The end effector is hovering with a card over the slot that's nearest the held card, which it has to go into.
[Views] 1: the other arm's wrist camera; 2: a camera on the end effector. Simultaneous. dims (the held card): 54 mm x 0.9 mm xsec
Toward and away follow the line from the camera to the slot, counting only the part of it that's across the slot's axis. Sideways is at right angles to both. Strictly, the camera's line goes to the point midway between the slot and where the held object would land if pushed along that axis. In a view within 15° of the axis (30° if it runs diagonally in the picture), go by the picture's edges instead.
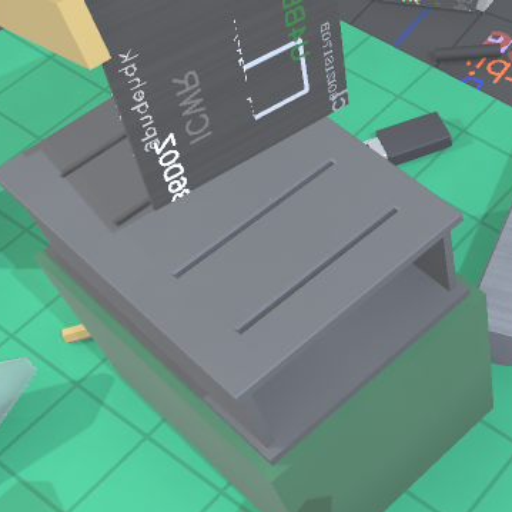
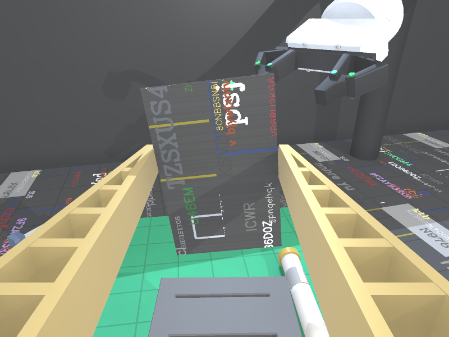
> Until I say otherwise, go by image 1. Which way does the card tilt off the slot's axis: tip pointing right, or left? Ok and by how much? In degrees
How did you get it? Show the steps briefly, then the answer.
Tip at [256, 154]
30 mm back along its center line: [231, 37]
If it were straight, that would be at [218, 45]
The difference has a component of 14.9 px right
At about 5.08 px/mm, that's 14.9 / 5.08 = 2.9 mm
Its back end leans asin(2.9 / 30) = 6° that way, so its tip points left
Answer: left, 6 degrees

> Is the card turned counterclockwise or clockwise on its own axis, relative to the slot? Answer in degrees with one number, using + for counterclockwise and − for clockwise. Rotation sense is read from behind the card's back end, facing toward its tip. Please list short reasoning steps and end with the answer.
Across its tip, its midline runs from [159, 207] to [343, 106]
Matched to the slot, that would run from [160, 208] to [341, 105]
So it's rolled about 1° clockwise
Answer: -1

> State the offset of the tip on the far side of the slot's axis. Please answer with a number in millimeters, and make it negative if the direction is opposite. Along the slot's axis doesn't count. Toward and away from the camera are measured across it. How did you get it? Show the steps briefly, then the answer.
Image 1: tip at [256, 154], slot at [320, 266]
Image 2: tip at [229, 250], slot at [222, 295]
Let g be the gap along the axis, d the offset away from image 1's camera, and s the offset to the right in image 1
s ≈ -6.2 mm
In image 1 it looks 28.1 mm out along the axis: 0.64 g + 0.77 d + 0.01 s = 28.1
In image 2 it looks 21.4 mm out along the axis: 0.68 g - 0.65 d + 0.32 s = 21.4
Solving: g = 38.6 mm, d = 4.5 mm
Answer: 4.5

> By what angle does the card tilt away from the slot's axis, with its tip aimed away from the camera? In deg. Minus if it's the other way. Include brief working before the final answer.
Tip at [256, 154]
30 mm back along its center line: [231, 37]
If it were straight, that would be at [218, 45]
The difference has a component of 5.2 px farther from the camera
At about 3.27 px/mm, that's 5.2 / 3.27 = 1.6 mm
Its back end leans asin(1.6 / 30) = 3° that way, so its tip points closer to the camera
Answer: -3

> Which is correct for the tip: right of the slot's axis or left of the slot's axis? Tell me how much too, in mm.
left, 6.2 mm

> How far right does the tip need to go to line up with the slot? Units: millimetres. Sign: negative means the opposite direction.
6.2
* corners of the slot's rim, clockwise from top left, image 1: [239, 326], [391, 207], [395, 210], [243, 330]
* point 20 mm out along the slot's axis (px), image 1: [304, 215]
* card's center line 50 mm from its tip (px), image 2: [217, 162]
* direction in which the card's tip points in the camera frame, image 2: [0.11, 0.90, 0.42]
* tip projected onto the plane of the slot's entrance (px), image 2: [228, 304]
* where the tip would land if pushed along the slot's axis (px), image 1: [293, 260]

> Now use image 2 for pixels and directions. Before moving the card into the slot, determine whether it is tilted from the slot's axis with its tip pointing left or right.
right
